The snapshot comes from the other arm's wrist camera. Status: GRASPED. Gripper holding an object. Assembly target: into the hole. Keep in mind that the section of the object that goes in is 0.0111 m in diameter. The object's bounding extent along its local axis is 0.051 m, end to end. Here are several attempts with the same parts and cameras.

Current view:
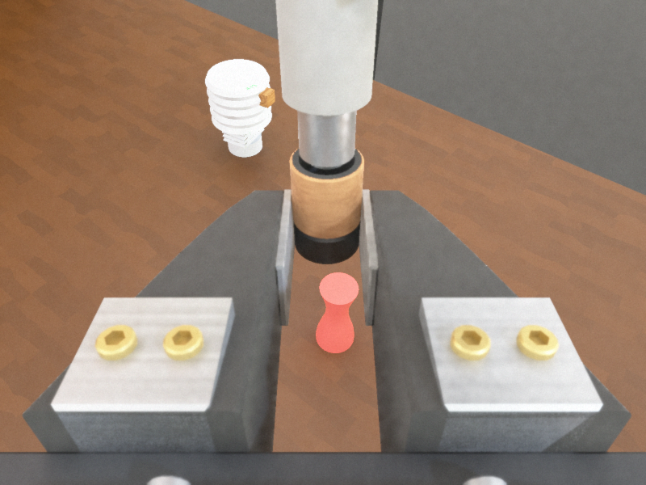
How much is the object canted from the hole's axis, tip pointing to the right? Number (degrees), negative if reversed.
0
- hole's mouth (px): (326,158)
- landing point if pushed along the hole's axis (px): (326,158)

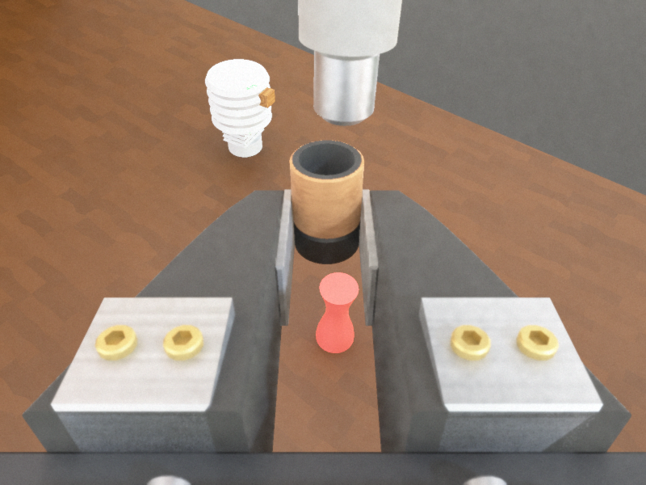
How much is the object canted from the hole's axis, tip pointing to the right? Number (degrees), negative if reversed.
-2
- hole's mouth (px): (326,158)
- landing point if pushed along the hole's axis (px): (342,162)

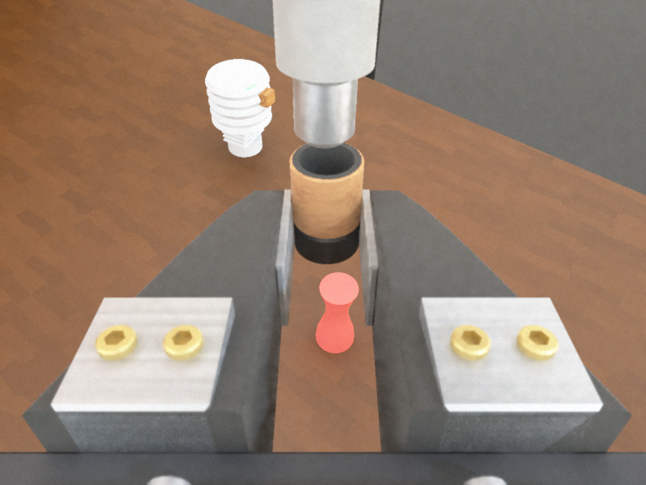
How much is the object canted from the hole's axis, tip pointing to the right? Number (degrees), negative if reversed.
-1
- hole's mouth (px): (326,158)
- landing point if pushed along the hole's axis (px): (324,171)

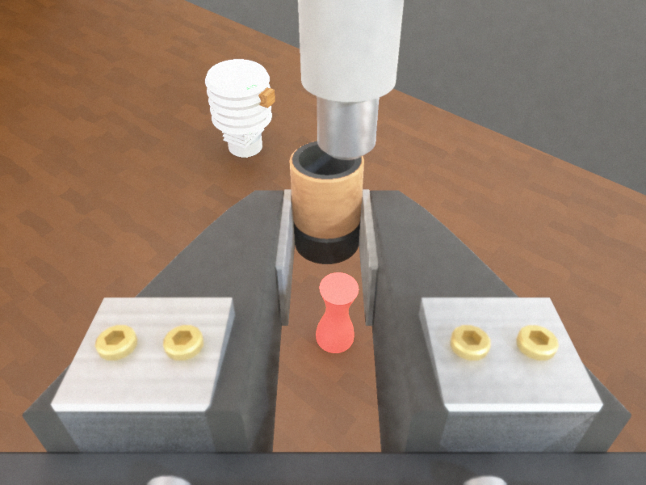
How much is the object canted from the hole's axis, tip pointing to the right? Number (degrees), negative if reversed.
0
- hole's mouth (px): (326,158)
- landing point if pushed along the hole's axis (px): (345,165)

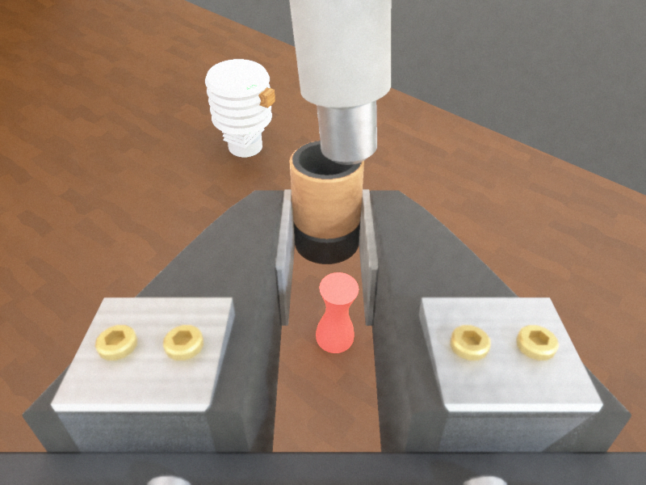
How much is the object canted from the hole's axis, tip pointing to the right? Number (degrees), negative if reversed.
5
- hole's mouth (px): (326,158)
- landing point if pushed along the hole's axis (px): (349,159)

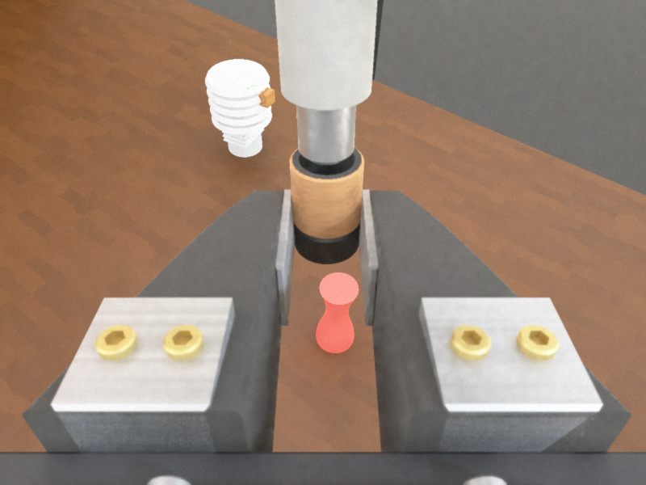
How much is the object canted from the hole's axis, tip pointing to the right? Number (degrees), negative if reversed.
0
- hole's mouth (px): (326,158)
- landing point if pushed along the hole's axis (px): (326,159)
